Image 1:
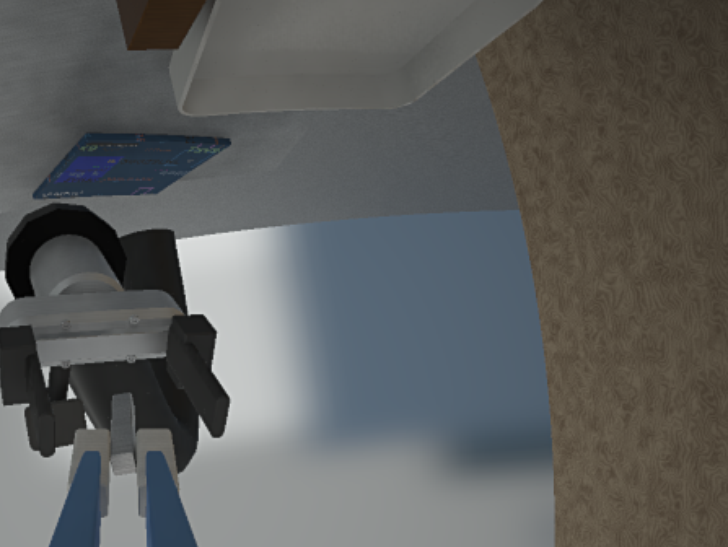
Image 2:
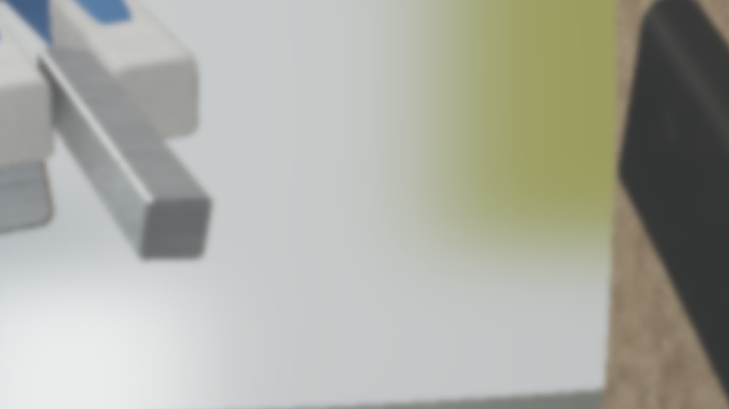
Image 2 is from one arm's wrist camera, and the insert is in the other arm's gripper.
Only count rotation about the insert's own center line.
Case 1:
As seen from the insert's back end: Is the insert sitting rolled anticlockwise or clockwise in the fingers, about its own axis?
anticlockwise
